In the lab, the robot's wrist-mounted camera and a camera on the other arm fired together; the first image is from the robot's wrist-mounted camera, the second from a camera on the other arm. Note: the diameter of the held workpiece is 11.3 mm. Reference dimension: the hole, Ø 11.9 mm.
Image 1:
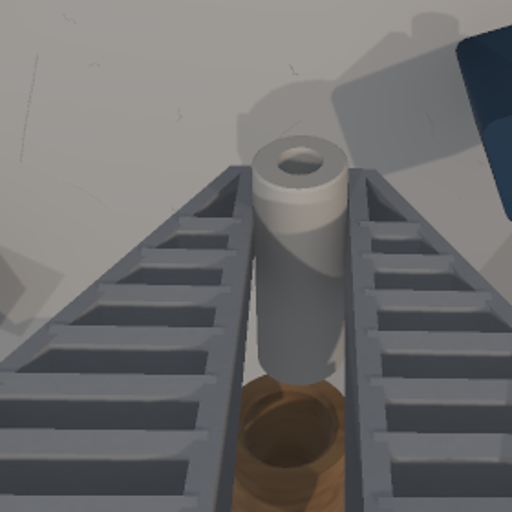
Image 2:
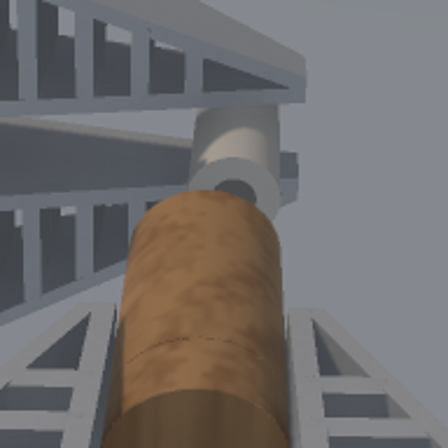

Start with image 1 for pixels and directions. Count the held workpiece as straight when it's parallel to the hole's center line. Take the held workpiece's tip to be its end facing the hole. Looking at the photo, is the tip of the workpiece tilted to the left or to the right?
To the right.
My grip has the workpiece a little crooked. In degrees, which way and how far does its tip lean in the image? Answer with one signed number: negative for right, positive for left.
-2°
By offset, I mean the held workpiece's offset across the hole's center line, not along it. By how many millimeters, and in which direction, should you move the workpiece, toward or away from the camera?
3.1 mm toward the camera
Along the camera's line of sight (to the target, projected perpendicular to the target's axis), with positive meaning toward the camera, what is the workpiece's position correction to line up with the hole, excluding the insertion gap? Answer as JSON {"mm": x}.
{"mm": 3.1}
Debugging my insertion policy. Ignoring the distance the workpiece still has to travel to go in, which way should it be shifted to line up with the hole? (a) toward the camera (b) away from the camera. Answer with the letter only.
a
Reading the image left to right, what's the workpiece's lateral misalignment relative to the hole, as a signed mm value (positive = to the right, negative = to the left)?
+1.3 mm
